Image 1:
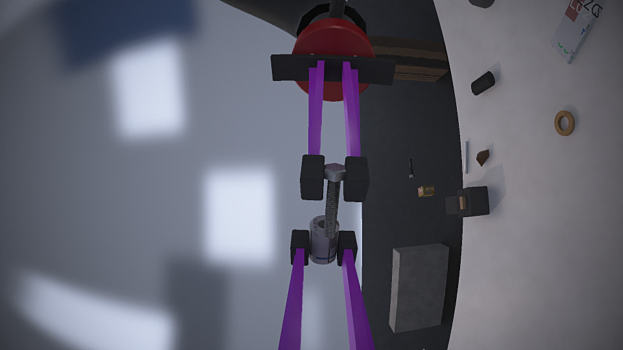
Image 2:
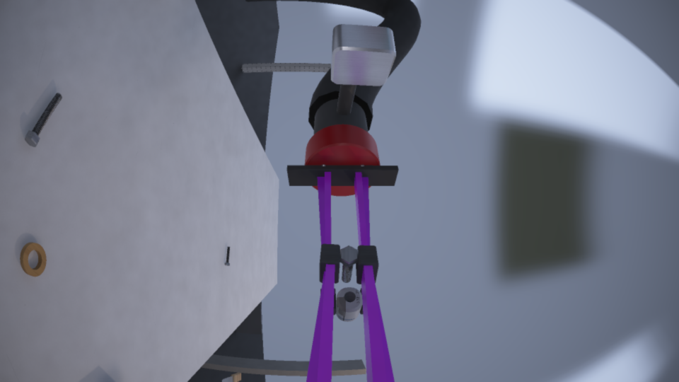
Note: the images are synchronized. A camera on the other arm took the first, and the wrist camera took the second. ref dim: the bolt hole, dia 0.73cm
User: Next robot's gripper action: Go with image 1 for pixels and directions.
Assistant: Swing the gripped screw's rear end 3 degrees toward the camera, pivoting on its tip. Move the gripped screw 3.0 mm left and 11.3 mm away from the camera. Then slide it straight in.
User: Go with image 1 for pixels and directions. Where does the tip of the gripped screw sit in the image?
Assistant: (329, 235)
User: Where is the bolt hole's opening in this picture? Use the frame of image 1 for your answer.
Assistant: (324, 224)
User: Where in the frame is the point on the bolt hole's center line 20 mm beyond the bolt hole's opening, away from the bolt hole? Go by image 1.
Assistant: (326, 193)
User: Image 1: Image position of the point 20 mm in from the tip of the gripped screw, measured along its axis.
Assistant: (332, 201)
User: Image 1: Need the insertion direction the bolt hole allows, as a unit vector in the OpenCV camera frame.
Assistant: [-0.03, 0.88, 0.48]
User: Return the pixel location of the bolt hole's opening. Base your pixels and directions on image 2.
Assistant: (349, 296)
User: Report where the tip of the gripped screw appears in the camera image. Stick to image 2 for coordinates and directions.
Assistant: (346, 278)
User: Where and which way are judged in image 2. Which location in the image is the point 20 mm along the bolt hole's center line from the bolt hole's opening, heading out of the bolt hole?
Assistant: (352, 285)
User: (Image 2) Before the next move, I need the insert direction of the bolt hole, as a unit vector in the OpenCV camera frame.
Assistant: [-0.03, 0.66, 0.75]
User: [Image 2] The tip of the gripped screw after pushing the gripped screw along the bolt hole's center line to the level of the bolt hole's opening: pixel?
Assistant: (346, 280)
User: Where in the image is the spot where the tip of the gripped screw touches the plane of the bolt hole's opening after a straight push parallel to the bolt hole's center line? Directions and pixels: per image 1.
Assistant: (328, 238)
